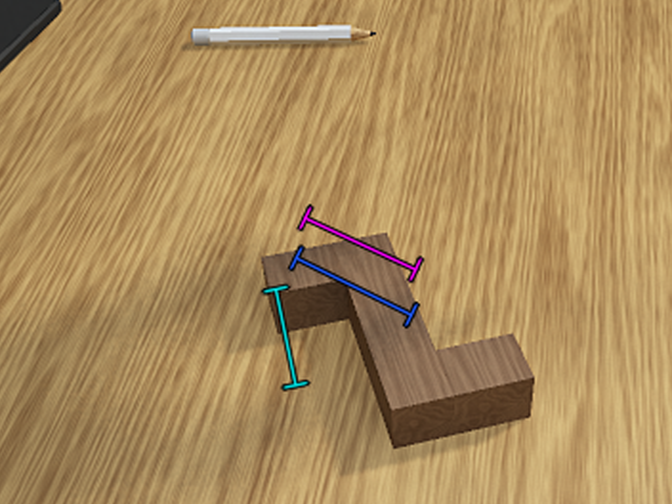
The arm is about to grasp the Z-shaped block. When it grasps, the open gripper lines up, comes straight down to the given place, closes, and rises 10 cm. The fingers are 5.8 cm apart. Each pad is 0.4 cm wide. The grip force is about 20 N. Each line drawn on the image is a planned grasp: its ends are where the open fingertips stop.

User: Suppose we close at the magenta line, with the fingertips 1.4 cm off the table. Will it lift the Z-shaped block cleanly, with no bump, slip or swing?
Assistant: No
